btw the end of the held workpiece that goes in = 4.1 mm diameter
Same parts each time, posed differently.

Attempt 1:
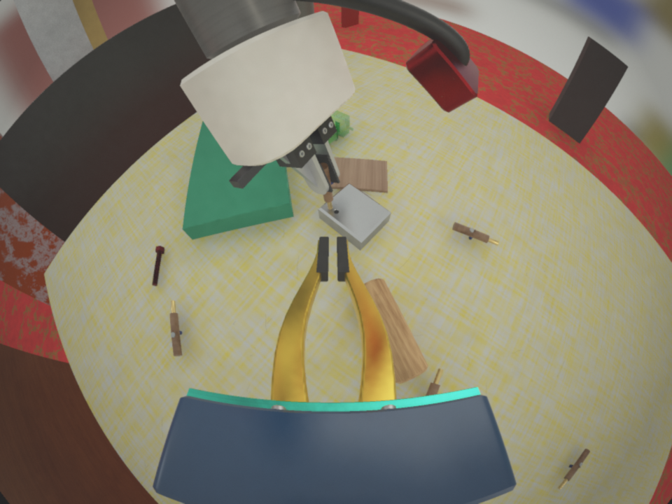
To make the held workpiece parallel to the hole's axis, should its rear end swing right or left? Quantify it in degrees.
Right, 5°
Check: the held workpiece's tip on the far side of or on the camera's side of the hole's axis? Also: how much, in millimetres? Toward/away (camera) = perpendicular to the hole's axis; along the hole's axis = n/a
Far side, 3.2 mm
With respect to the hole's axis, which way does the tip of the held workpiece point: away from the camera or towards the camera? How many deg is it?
Towards, 4°
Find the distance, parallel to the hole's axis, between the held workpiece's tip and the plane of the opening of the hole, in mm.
1.7 mm

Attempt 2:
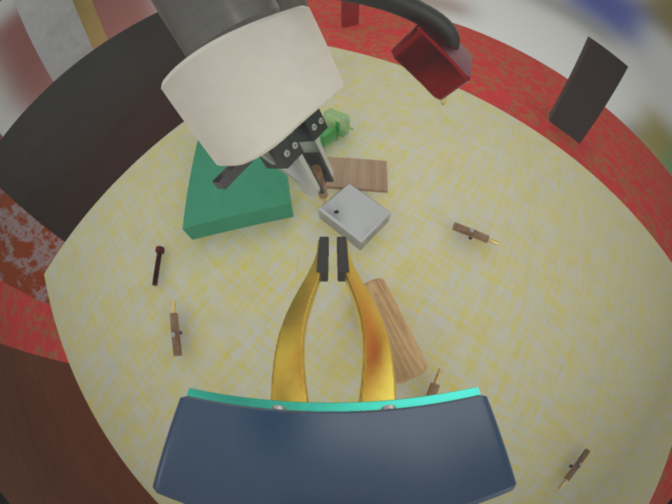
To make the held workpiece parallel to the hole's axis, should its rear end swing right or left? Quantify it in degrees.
Right, 6°
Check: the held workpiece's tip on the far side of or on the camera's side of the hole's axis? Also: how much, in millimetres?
Far side, 5.0 mm
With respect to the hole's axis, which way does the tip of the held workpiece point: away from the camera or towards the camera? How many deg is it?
Away, 9°
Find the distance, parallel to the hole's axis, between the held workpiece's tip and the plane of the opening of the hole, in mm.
8.4 mm

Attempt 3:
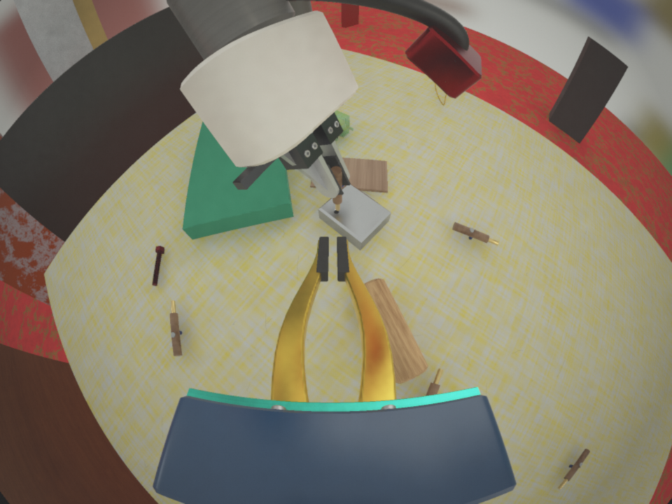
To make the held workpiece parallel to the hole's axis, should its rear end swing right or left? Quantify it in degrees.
Right, 1°
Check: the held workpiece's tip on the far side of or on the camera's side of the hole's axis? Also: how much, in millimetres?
Camera's side, 0.8 mm
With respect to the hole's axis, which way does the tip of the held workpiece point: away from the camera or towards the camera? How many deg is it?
Away, 2°
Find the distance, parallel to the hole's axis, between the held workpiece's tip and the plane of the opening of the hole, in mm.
5.5 mm

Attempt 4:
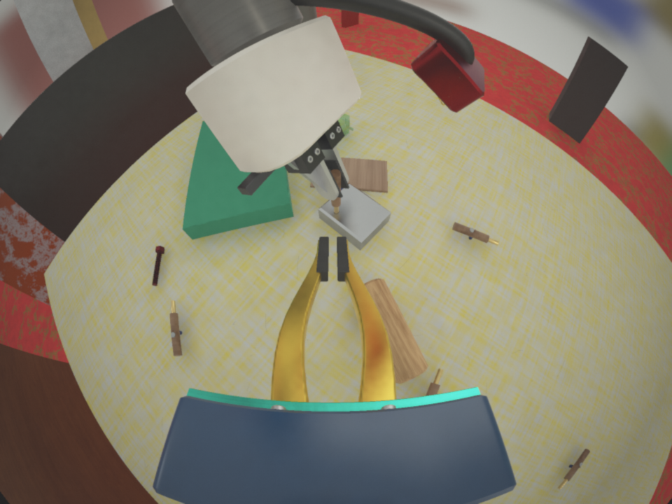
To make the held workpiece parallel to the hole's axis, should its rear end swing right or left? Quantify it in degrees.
0°
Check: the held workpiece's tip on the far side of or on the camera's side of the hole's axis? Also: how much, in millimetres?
0.0 mm
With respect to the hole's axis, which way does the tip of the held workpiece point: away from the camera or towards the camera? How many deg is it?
0°
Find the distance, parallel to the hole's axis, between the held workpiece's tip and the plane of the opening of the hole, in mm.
0.2 mm

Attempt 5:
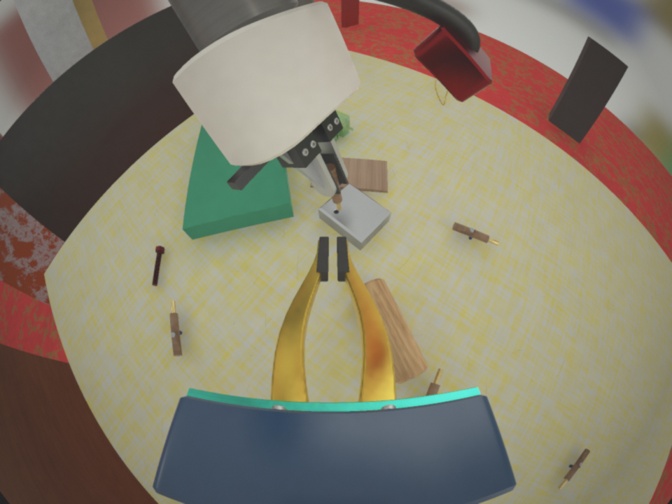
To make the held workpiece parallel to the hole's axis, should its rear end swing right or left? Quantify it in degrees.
Right, 8°
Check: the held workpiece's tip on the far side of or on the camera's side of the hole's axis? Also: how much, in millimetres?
Camera's side, 4.4 mm
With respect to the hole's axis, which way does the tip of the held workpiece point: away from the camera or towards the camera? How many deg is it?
0°
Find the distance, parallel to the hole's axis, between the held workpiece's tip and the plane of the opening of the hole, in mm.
10.8 mm

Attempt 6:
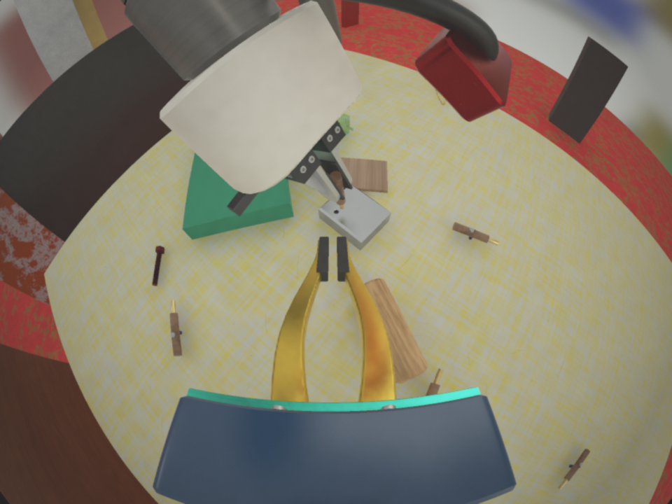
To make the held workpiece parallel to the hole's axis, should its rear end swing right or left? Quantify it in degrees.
Right, 5°
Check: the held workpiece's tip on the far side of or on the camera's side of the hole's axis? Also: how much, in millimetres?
Camera's side, 2.4 mm
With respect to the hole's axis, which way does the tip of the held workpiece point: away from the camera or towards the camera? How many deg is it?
Away, 10°
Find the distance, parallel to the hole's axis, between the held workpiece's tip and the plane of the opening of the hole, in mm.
9.8 mm

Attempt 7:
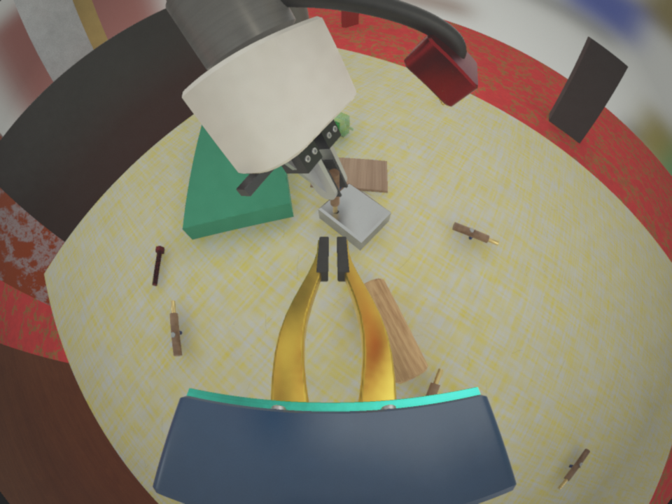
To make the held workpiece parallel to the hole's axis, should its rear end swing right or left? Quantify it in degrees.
0°
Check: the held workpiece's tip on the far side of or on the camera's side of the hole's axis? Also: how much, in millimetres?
Far side, 0.5 mm
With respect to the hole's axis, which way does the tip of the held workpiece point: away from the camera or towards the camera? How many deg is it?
0°
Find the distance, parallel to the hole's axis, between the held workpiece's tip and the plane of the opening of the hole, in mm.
0.2 mm

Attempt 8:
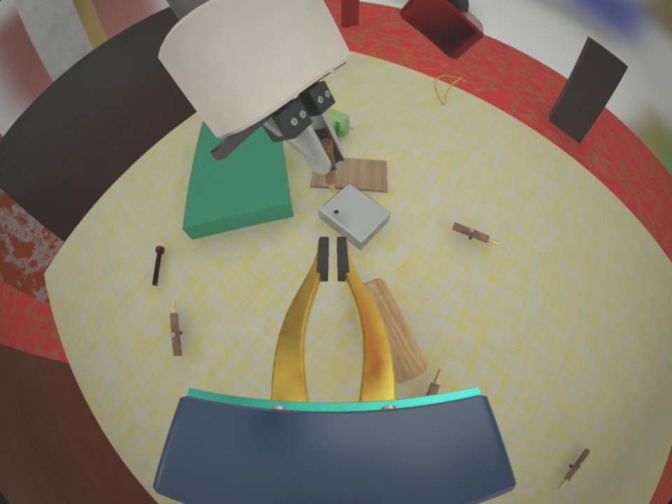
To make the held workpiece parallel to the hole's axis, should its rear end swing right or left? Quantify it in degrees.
Right, 3°
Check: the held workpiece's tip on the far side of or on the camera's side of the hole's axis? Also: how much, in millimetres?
Camera's side, 0.3 mm
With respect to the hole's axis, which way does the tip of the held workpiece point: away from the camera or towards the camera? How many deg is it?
Towards, 1°
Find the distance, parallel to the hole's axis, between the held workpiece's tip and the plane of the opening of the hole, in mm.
28.4 mm
